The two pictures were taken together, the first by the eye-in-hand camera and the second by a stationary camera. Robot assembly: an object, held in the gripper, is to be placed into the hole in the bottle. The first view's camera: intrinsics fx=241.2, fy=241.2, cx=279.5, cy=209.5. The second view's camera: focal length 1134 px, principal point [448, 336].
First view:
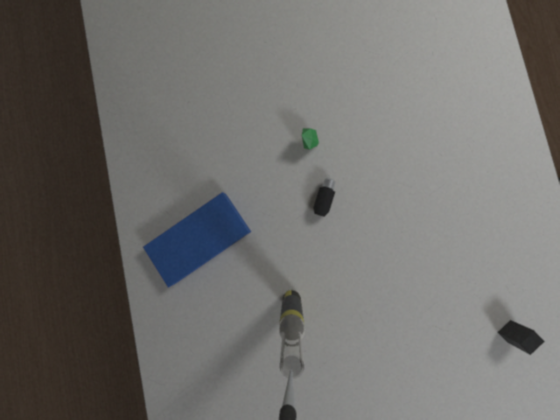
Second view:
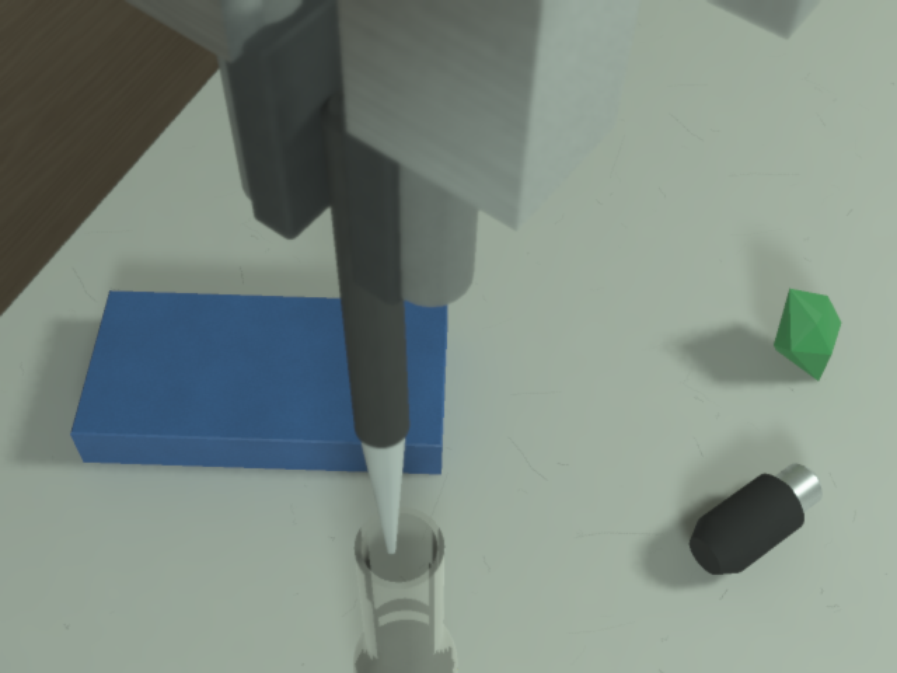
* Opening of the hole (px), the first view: [291, 366]
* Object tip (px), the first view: [291, 370]
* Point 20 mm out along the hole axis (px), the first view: [291, 386]
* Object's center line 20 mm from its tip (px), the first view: [289, 389]
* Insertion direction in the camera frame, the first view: [0.05, 0.06, 1.00]
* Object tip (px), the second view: [391, 550]
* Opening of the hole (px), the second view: [399, 546]
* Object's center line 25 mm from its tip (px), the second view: [385, 474]
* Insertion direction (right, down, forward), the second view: [-0.01, 0.60, 0.80]
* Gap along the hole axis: 1.2 mm
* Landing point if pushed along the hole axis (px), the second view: [391, 553]
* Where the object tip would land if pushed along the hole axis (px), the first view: [291, 369]

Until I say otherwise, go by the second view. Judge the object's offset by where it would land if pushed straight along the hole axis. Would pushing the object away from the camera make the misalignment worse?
No

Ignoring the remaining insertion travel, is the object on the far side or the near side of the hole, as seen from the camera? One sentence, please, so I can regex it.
It is on the near side.

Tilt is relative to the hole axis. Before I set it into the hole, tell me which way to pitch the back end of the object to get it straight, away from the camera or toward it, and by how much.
Toward the camera by 3°

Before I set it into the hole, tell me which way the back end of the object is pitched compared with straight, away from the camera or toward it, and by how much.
Away from the camera by 3°

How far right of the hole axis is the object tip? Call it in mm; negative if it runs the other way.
-1.5

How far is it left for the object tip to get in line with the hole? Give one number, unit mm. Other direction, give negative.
-1.5

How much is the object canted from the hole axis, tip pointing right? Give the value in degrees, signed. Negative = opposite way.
0
